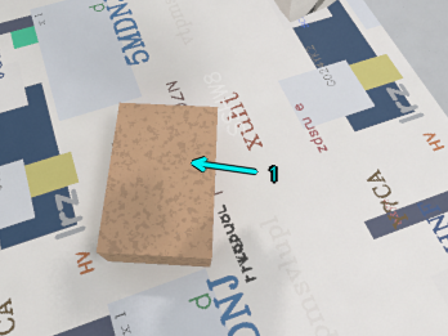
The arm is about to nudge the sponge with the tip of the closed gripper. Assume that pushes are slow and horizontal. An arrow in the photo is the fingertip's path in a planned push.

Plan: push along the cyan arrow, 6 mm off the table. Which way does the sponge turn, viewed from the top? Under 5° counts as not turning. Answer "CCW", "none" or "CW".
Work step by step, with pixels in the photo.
The push goes from [255, 171] to [193, 162].
In the photo, it goes mostly left.
The center of mass is at [163, 183]. Projected to the push's height, it's at [164, 188].
The push's line passes above the center of mass.
Pushing left, above the center of mass, turns it counterclockwise.
Answer: CCW
